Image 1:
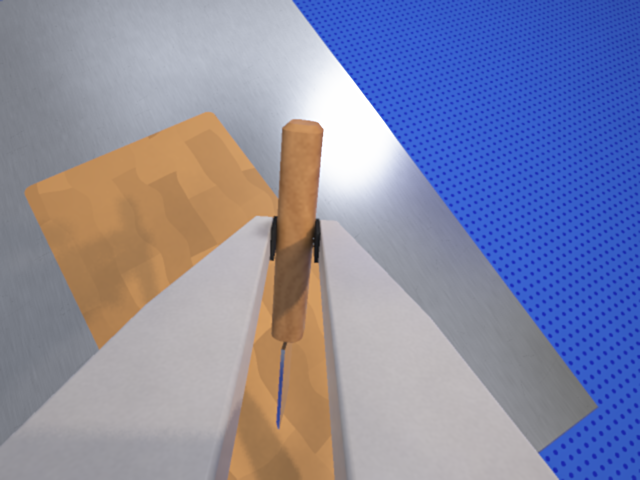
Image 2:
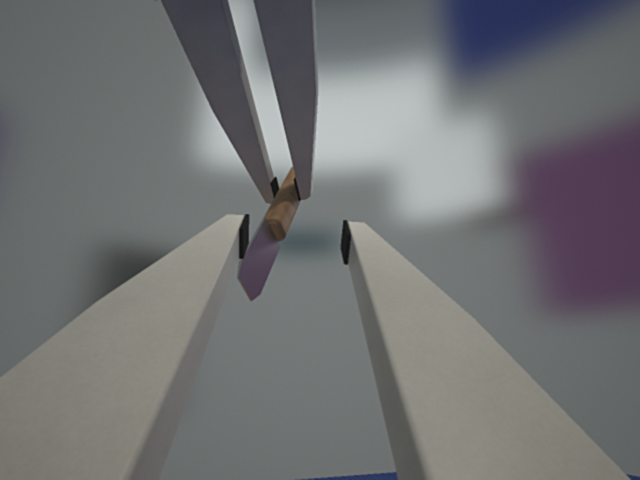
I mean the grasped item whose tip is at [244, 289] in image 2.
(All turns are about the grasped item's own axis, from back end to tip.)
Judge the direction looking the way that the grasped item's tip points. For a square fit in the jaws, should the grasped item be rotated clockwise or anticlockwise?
Anticlockwise
